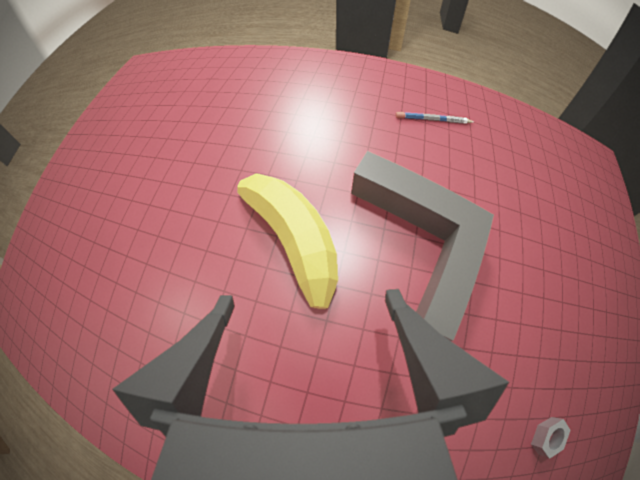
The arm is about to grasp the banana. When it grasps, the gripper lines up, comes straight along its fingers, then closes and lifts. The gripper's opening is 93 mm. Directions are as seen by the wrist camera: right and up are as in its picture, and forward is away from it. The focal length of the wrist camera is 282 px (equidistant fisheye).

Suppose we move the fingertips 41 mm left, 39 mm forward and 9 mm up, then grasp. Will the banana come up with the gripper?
No.

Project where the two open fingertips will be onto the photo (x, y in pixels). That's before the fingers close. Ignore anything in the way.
(199, 276) and (317, 273)

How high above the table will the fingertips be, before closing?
11 mm
